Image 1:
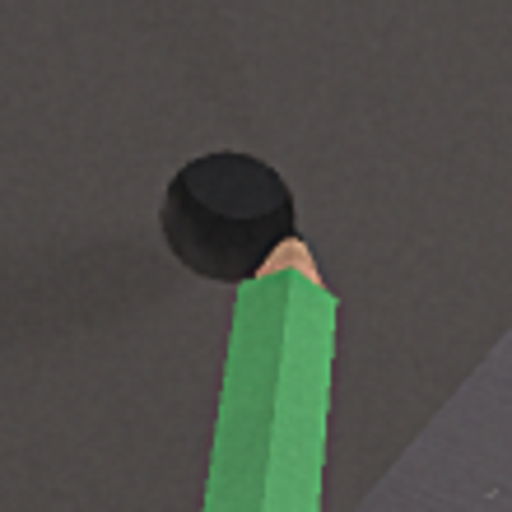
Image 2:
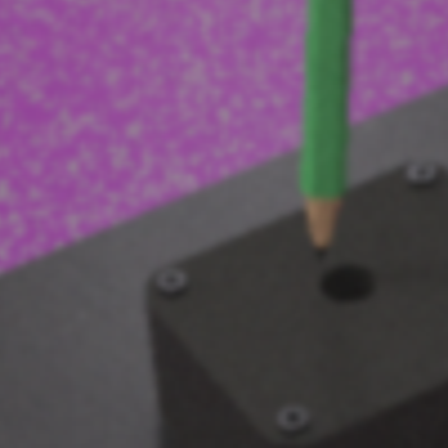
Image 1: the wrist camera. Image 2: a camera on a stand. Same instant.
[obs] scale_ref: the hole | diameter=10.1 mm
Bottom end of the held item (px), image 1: (294, 235)
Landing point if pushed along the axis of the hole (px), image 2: (322, 275)
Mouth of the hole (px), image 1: (227, 217)
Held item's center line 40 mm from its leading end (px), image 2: (328, 57)
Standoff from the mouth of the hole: 3.7 mm
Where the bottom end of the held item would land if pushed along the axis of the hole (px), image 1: (295, 224)
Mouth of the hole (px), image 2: (348, 282)

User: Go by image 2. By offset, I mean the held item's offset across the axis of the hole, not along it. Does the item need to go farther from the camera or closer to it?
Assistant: Closer to the camera, by 2.4 mm.

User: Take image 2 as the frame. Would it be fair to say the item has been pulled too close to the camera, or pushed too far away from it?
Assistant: pushed
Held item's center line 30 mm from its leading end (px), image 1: (271, 422)
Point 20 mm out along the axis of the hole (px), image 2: (342, 195)

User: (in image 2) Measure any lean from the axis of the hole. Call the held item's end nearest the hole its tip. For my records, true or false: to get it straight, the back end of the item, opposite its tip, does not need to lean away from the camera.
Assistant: True

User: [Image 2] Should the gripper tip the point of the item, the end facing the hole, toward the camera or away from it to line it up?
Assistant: Away from it
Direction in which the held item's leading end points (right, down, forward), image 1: [-0.06, -0.46, 0.88]
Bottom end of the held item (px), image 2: (320, 259)
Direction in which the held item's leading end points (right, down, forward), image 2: [-0.03, 0.91, 0.41]
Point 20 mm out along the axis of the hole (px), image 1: (213, 280)
